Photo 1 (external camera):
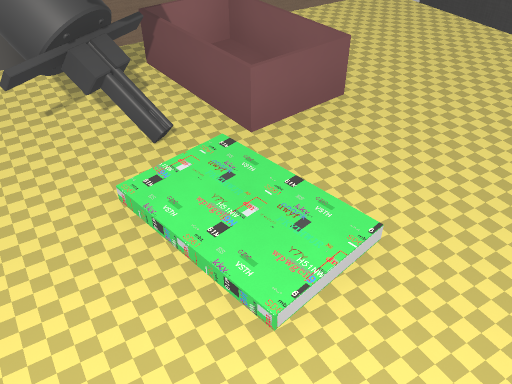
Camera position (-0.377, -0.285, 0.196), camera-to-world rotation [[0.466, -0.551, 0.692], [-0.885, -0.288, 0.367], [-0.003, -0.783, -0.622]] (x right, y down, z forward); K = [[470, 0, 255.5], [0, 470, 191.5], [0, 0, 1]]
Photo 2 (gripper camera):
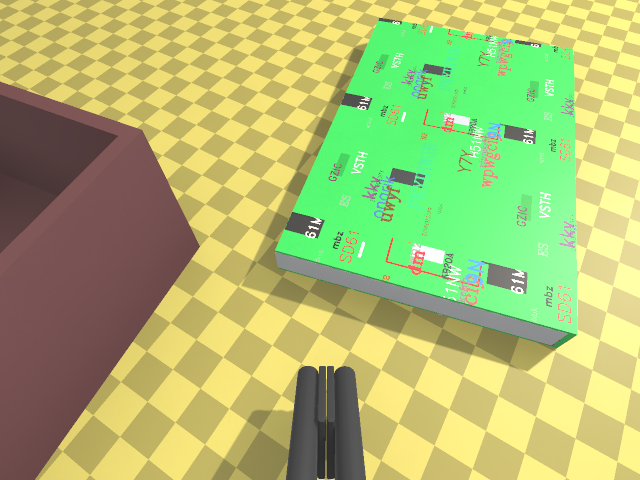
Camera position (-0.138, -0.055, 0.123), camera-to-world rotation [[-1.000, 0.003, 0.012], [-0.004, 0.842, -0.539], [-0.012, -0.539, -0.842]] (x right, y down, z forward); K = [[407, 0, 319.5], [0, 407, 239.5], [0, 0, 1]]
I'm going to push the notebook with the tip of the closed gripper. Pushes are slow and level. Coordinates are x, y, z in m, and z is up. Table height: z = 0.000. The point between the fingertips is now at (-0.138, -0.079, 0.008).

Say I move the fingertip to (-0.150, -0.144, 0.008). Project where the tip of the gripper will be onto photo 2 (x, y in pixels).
(358, 202)

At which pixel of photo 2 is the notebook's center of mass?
(446, 143)

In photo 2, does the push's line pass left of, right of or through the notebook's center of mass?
Left of it

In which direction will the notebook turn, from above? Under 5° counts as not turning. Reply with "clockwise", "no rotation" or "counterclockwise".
clockwise

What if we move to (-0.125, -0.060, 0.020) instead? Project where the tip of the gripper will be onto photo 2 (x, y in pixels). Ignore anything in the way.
(269, 474)
